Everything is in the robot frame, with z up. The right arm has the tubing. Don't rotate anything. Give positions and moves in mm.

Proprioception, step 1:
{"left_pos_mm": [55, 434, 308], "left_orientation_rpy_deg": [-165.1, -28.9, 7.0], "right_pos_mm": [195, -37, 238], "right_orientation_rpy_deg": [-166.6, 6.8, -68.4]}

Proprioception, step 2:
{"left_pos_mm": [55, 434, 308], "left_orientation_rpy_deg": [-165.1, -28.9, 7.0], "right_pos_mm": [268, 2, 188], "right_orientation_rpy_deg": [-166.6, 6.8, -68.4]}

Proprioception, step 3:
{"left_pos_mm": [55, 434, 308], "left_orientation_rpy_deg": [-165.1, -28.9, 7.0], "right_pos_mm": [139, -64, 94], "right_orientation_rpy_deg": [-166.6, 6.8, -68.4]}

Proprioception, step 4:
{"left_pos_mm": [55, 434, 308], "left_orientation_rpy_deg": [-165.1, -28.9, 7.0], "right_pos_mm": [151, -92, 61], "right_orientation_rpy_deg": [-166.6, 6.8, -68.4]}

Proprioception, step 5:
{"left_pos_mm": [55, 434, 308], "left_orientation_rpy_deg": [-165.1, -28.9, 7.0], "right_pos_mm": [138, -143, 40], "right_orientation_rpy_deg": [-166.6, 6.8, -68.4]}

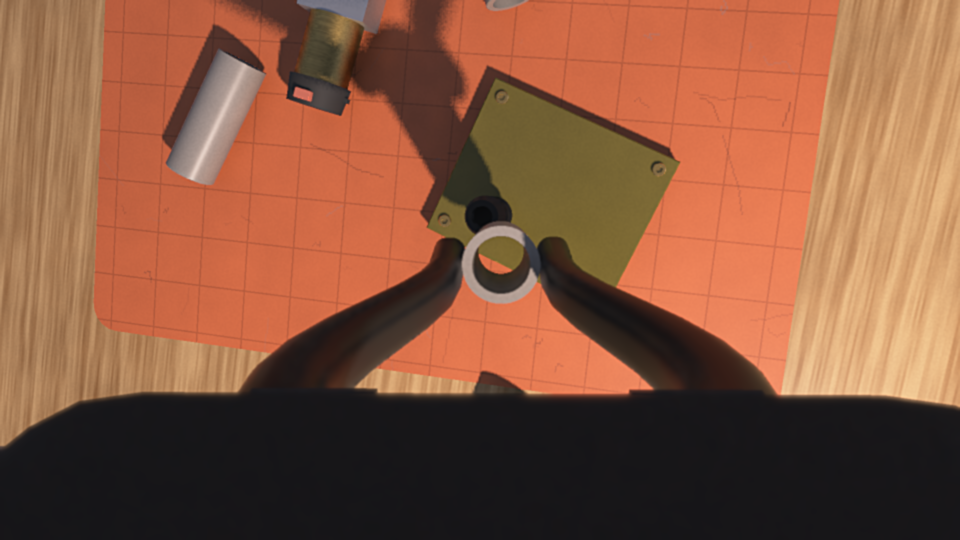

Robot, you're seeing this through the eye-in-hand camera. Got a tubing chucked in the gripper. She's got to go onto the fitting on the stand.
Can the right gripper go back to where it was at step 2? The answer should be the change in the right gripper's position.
[130, 145, 148]
